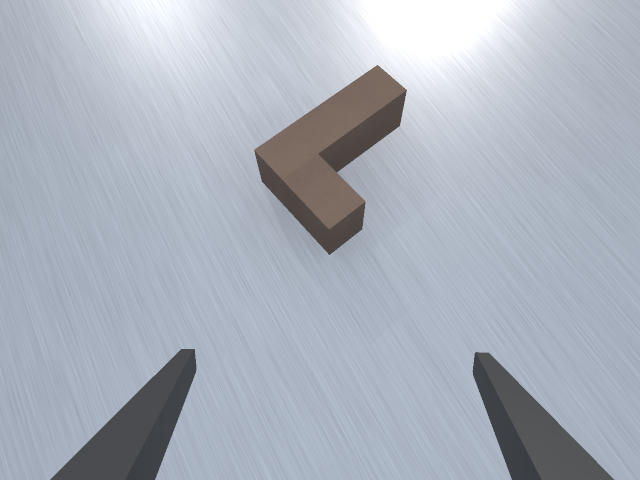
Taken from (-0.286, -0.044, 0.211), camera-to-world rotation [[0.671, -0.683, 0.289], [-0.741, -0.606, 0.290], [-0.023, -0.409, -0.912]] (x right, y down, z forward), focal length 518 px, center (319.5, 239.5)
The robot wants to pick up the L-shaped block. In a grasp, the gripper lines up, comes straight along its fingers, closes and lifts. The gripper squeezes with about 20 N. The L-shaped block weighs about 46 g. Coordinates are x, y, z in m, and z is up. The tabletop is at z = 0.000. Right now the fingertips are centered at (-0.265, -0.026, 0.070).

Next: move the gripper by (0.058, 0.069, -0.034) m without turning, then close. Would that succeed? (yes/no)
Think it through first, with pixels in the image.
Open fingertips: (207, 151) and (394, 151)
Their height above the table: 0.036 m
Way in: clear.
Between the pads: nothing. They close 0.011 m to the side of it.
Answer: no
